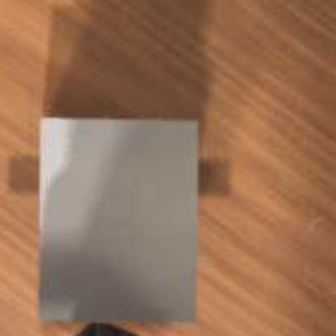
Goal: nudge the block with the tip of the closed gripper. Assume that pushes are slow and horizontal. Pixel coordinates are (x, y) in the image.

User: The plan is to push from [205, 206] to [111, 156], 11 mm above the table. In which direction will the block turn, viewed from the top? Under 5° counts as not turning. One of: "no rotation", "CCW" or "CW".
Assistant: CCW
